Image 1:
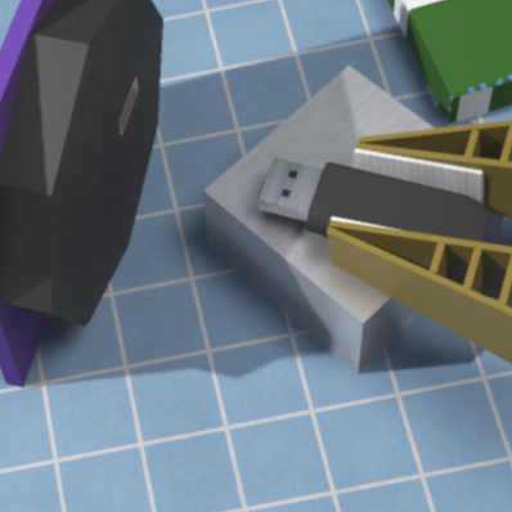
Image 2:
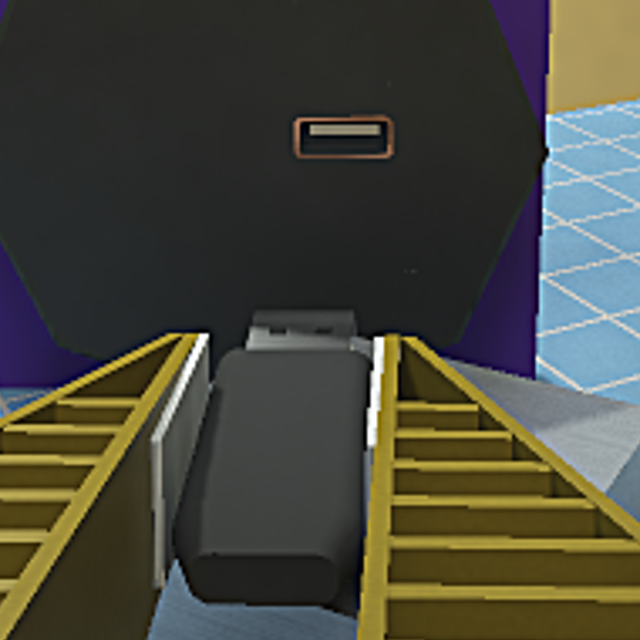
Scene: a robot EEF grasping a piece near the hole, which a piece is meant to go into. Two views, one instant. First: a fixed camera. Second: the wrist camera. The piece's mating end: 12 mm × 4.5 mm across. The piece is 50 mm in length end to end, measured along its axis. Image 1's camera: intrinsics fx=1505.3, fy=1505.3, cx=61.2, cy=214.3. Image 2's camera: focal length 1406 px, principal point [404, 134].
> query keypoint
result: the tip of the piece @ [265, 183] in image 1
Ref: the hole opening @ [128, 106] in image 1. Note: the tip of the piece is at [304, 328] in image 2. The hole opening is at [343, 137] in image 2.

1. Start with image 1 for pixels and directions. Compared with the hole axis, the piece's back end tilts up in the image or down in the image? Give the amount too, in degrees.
2 deg down

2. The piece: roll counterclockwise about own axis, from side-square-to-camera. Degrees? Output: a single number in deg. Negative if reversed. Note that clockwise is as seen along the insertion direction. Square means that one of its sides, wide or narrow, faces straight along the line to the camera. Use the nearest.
-31

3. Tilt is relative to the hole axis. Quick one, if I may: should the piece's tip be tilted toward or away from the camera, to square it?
Toward

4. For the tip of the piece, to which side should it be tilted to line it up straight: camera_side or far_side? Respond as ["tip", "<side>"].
["tip", "camera_side"]

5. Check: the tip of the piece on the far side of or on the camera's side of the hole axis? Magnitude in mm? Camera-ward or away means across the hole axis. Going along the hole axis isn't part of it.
9 mm to the far side

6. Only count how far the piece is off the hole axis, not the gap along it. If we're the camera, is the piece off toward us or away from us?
away from us

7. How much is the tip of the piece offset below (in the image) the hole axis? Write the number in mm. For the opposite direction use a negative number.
+11

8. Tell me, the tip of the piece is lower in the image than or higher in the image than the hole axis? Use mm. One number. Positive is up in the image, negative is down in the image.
-11
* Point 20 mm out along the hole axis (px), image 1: [213, 122]
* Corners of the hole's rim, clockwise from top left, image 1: [135, 78], [137, 90], [121, 133], [119, 121]
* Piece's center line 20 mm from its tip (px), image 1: [350, 204]
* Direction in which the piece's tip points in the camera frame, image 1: [-0.93, -0.25, 0.29]
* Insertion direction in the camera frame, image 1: [-0.94, -0.21, 0.26]
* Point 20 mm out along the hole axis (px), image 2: [344, 186]
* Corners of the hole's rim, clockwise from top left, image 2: [299, 121], [388, 121], [388, 154], [299, 154]
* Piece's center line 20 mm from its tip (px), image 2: [291, 410]
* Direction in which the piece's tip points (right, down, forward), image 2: [0.00, -0.31, 0.95]
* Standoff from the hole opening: 33 mm
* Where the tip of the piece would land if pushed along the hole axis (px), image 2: [310, 225]
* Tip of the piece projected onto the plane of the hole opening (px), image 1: [127, 154]
